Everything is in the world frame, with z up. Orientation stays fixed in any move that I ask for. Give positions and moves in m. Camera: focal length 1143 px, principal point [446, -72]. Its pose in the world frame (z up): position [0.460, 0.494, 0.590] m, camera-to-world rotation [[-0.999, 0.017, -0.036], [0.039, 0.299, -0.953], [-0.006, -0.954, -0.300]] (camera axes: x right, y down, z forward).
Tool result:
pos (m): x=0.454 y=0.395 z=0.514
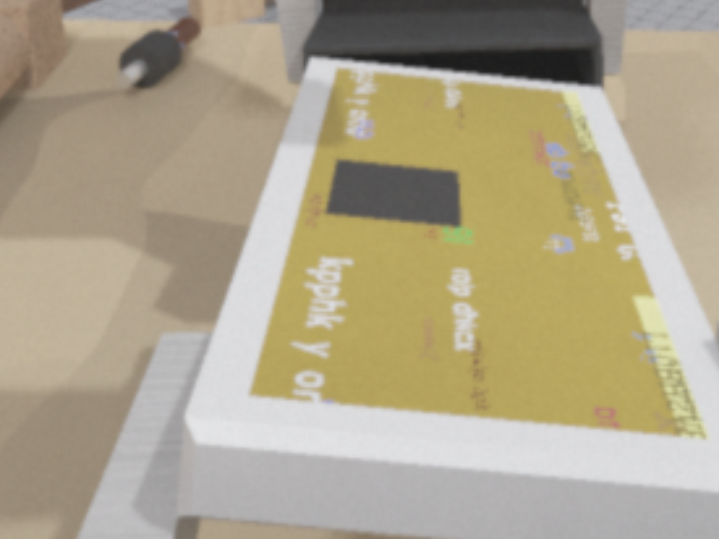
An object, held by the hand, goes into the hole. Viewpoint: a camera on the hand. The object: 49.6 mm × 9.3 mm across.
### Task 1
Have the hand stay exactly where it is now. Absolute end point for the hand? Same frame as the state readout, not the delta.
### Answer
x=0.454 y=0.395 z=0.514
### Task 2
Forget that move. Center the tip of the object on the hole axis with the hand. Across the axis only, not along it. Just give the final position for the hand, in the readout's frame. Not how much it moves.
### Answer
x=0.454 y=0.395 z=0.514
